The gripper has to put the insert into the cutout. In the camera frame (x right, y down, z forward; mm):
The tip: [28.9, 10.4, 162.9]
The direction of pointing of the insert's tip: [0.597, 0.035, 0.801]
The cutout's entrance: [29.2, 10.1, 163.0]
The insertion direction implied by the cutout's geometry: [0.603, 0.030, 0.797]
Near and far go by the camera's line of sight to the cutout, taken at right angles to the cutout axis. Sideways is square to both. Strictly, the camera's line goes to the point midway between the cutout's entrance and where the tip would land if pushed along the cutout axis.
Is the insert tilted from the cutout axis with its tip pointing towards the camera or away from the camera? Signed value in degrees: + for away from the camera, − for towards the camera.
0
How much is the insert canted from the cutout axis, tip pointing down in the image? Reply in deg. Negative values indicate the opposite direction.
0
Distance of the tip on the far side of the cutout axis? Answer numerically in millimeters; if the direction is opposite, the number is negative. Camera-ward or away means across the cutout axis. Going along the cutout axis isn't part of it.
0.3
